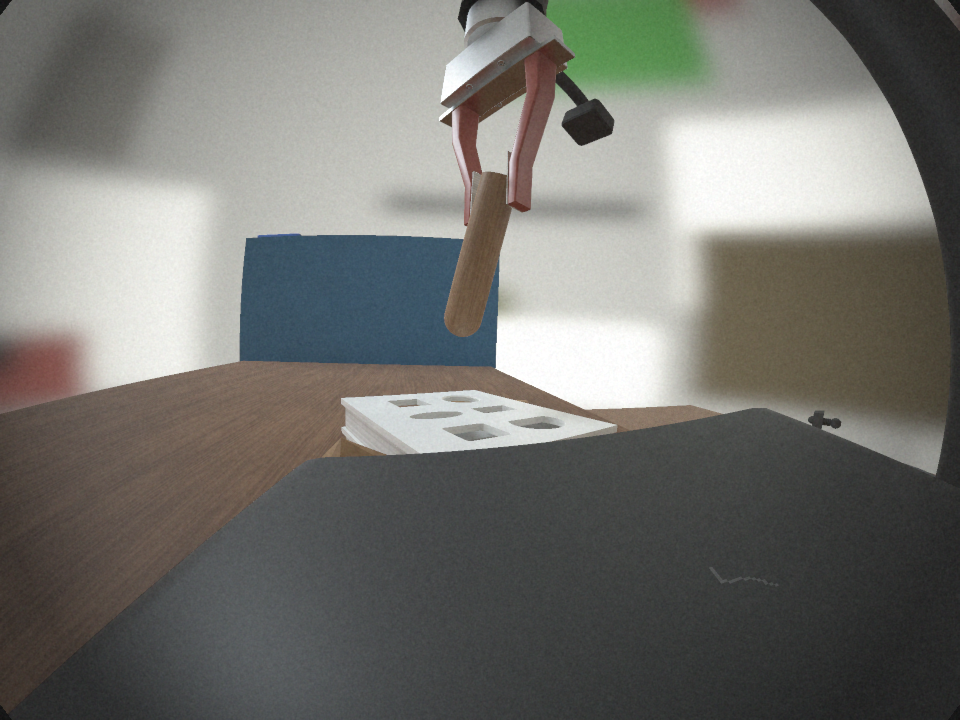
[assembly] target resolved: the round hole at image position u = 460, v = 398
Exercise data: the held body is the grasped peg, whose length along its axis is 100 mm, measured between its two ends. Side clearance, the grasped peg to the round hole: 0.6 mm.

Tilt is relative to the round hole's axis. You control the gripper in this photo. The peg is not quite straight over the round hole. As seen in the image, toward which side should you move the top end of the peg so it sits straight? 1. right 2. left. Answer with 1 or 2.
2
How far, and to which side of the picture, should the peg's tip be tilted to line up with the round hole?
12° to the right
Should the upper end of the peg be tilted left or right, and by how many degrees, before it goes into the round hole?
Left, 12 degrees
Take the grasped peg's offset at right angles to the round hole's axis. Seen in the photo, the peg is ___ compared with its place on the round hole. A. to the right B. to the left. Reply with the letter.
B
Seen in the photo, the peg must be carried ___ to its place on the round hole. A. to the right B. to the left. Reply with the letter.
A
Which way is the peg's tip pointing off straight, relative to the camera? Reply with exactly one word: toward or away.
away
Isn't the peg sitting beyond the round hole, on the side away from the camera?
No
